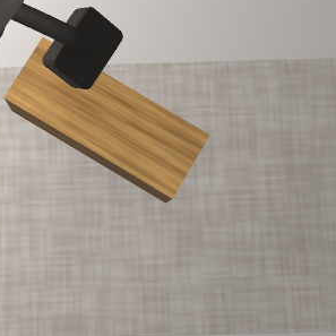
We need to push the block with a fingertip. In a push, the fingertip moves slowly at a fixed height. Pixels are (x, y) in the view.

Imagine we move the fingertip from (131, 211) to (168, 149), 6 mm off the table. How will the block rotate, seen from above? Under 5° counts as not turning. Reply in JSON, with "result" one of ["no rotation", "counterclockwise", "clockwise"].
{"result": "counterclockwise"}
